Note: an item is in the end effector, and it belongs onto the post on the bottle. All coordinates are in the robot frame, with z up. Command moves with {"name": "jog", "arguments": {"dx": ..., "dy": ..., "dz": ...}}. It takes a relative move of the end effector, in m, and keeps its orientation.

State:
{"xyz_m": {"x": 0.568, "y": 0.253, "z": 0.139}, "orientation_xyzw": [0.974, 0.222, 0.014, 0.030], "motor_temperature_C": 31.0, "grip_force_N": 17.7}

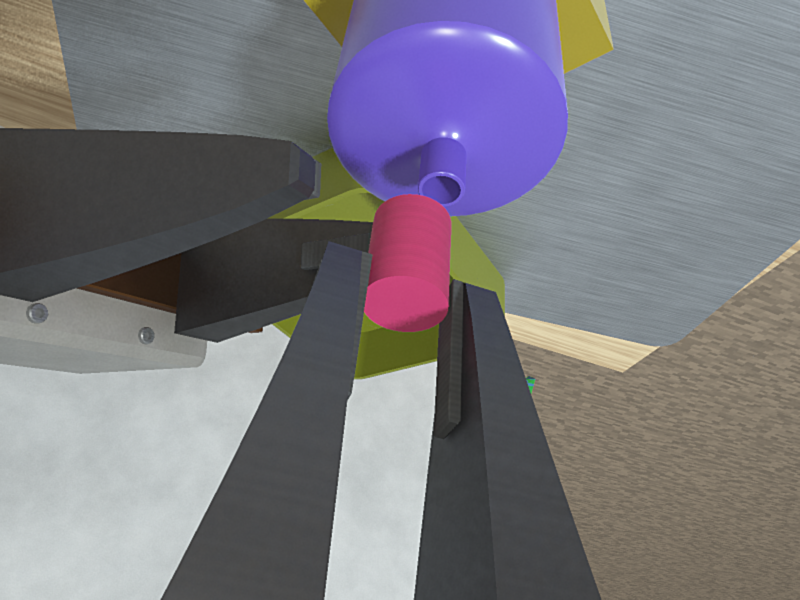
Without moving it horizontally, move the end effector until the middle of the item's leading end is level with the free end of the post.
{"name": "jog", "arguments": {"dx": 0.000, "dy": 0.000, "dz": -0.016}}
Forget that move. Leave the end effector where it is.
{"name": "jog", "arguments": {"dx": 0.000, "dy": 0.000, "dz": 0.000}}
